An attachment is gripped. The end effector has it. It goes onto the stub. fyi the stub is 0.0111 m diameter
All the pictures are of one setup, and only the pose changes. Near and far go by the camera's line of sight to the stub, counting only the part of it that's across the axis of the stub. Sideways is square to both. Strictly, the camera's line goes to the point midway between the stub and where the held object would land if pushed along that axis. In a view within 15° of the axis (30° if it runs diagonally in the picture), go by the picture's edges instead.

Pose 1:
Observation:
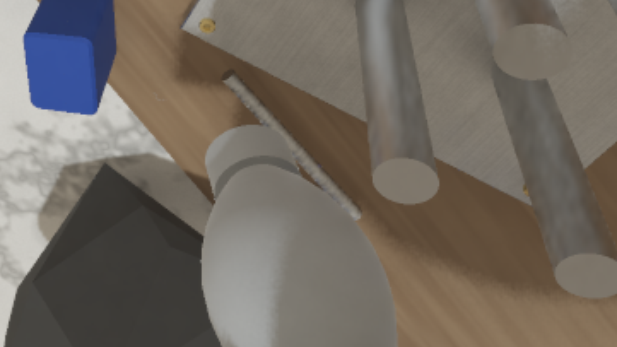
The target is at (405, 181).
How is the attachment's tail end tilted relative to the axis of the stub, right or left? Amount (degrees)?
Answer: Right, 17.5°

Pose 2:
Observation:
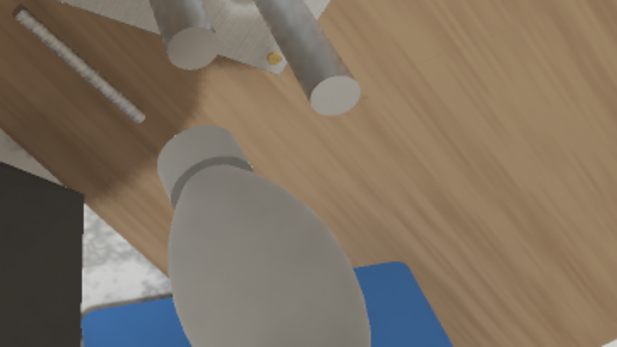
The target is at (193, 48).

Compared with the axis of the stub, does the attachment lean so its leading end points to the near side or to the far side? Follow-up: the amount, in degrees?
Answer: Near side, 3.0°

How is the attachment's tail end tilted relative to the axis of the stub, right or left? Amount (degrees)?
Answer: Right, 6.3°

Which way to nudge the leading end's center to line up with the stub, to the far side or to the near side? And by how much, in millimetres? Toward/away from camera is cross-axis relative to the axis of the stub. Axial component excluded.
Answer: Near side, 6 mm

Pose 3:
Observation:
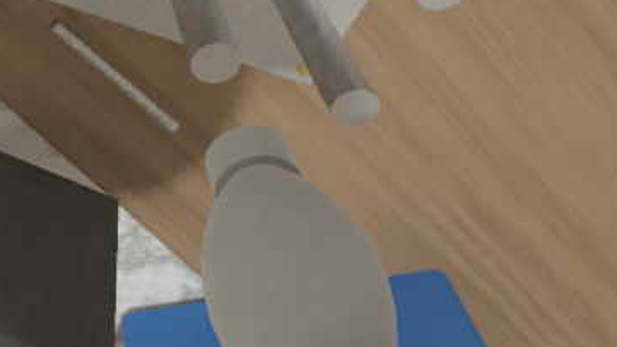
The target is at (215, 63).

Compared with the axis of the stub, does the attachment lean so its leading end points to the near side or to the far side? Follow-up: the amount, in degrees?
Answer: Near side, 0.1°

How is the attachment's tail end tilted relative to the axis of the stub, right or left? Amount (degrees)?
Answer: Right, 0.2°

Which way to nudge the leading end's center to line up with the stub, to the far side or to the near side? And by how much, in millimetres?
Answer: 0 mm

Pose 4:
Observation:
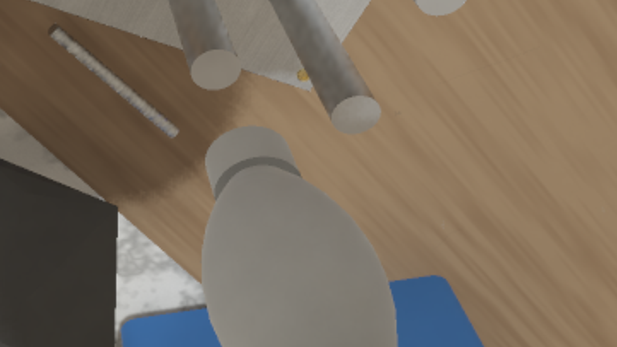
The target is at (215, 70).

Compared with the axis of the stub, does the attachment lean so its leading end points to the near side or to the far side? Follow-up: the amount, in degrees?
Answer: 0.0°

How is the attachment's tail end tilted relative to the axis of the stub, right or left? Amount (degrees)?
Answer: 0.0°

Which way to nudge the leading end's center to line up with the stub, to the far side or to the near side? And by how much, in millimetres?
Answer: 0 mm

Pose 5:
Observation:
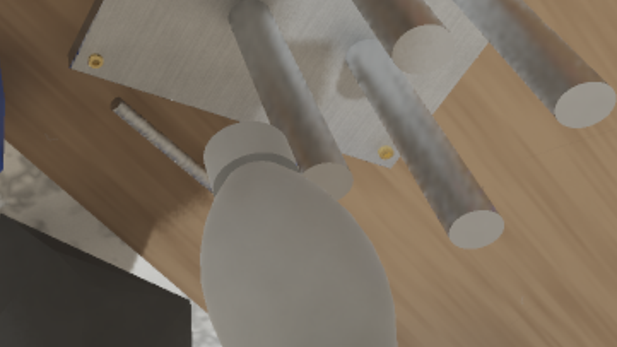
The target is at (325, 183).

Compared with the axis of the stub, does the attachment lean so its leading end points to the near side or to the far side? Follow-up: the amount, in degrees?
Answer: Near side, 1.1°

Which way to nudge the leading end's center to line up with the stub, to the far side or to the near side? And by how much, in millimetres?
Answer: Far side, 17 mm

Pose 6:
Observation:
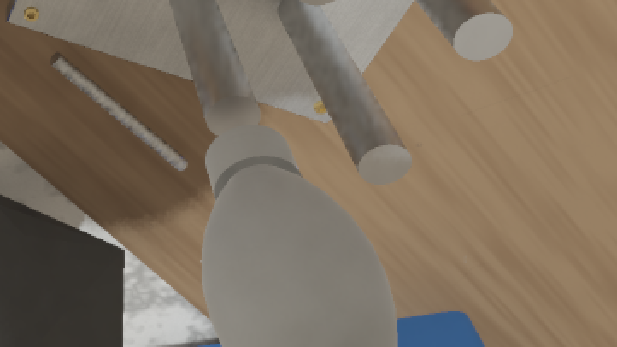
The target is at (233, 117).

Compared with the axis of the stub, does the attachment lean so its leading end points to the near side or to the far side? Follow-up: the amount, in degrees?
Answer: 0.0°

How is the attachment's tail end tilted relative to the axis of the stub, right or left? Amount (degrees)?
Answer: 0.0°

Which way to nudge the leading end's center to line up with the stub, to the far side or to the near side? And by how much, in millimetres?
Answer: 0 mm

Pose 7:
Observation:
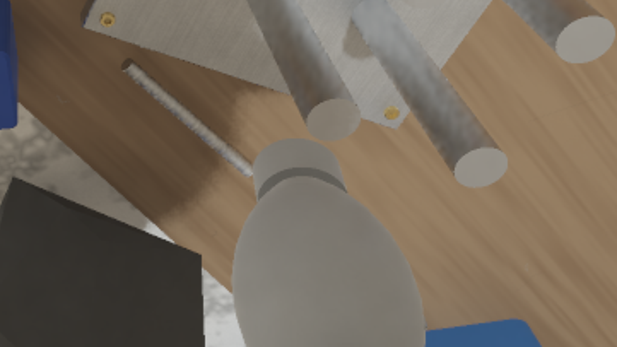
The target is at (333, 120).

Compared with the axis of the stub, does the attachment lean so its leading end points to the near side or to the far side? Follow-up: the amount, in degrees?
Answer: Far side, 6.3°

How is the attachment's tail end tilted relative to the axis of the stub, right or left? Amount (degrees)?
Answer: Left, 7.1°
